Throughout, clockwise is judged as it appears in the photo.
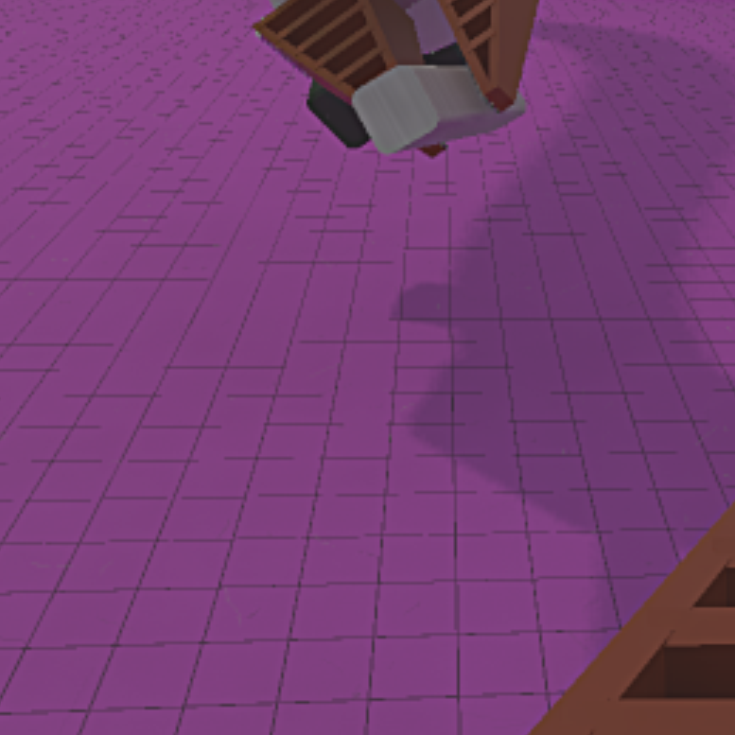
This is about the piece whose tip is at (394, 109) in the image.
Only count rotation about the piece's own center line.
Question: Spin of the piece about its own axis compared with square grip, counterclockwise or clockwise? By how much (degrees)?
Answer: 4 degrees clockwise
